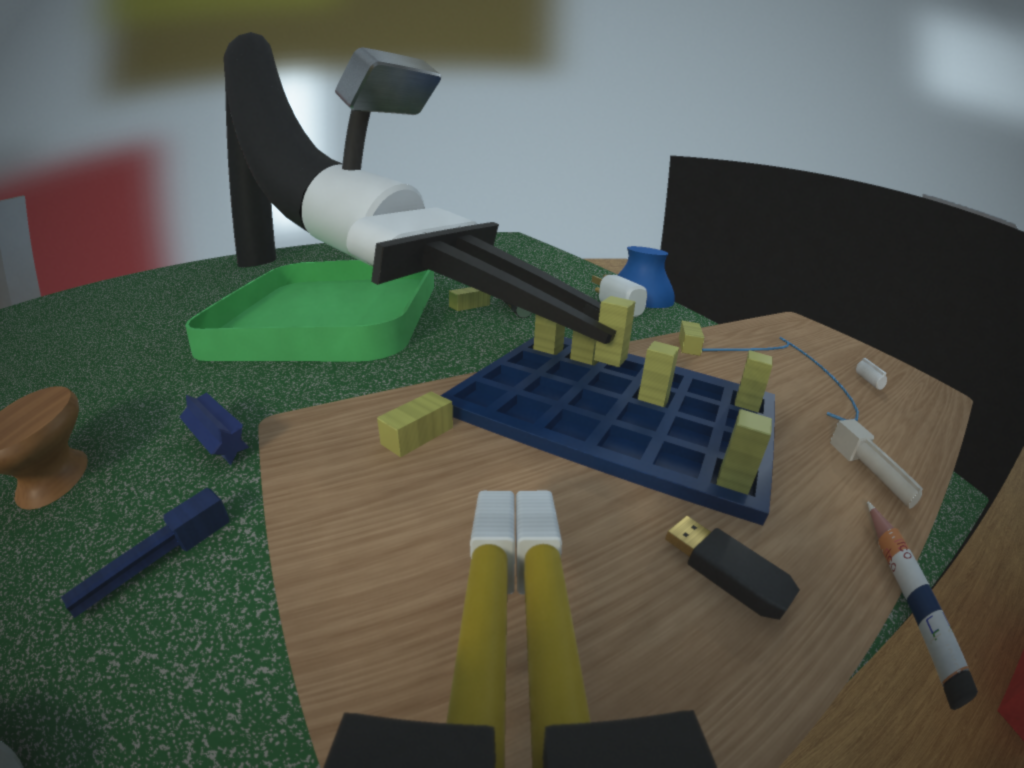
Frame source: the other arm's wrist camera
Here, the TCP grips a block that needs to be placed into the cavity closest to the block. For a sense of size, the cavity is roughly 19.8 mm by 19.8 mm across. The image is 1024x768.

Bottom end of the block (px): (610,359)
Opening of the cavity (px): (610,382)
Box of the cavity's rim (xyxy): [587, 371, 632, 394]
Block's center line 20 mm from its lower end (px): (615,324)
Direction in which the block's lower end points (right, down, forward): [-0.04, 0.89, 0.46]
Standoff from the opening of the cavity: 13.3 mm
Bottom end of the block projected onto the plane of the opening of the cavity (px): (607,382)
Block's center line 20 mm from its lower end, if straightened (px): (615,324)
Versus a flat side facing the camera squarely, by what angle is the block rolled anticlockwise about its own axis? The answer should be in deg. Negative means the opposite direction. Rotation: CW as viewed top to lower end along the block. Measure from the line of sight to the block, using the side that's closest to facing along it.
-16
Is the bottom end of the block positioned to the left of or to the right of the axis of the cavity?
Left
